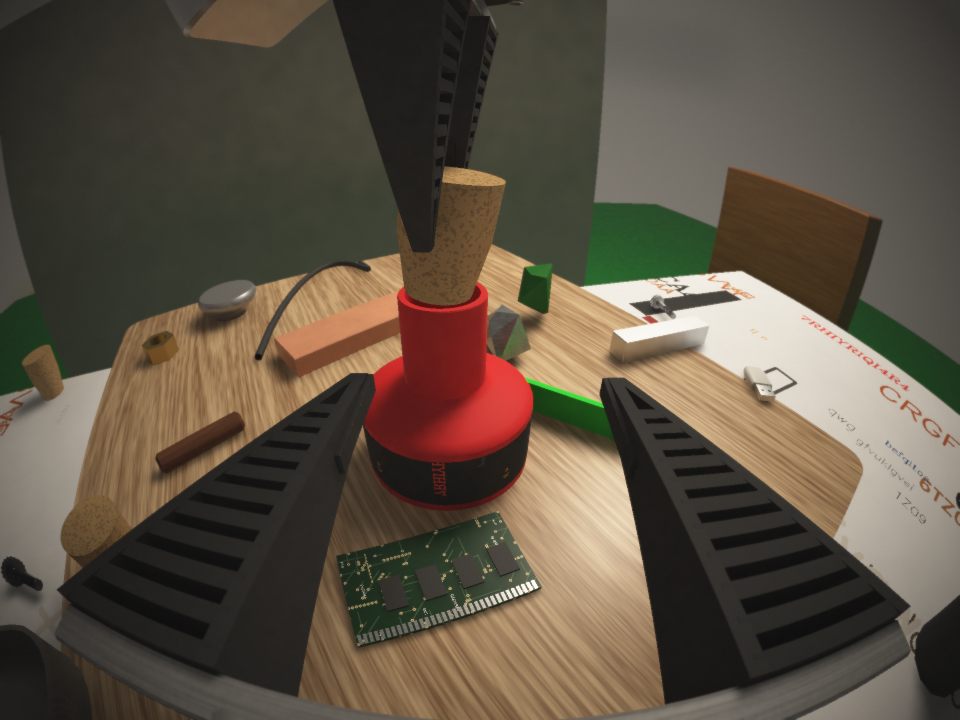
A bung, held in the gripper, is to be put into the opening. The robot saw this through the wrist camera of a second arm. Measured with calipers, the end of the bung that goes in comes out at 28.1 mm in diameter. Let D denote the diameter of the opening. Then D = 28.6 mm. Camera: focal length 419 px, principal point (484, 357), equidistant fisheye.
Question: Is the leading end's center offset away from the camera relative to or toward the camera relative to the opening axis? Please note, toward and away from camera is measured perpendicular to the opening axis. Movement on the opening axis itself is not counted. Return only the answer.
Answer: toward
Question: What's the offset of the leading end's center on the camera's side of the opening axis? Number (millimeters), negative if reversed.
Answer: 23.0
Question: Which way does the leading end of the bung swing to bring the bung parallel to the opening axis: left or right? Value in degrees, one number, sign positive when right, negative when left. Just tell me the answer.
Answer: 8
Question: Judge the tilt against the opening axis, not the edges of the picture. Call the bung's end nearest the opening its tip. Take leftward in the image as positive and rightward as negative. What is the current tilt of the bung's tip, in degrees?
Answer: 8°
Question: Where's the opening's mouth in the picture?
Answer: (442, 292)
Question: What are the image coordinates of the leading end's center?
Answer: (438, 289)
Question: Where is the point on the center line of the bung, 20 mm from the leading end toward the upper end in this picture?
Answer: (445, 228)
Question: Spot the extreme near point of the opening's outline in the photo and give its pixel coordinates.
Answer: (443, 308)
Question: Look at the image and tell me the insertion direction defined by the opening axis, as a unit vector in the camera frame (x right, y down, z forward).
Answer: [-0.02, 0.84, 0.54]
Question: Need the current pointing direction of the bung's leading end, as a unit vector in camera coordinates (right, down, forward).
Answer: [-0.15, 0.82, 0.54]
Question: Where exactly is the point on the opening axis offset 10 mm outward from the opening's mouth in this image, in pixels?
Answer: (441, 266)
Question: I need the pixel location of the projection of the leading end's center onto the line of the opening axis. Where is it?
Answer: (441, 264)
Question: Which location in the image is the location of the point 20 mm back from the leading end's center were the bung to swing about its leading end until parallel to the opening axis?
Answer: (436, 227)
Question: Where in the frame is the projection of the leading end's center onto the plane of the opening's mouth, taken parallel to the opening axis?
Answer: (439, 320)
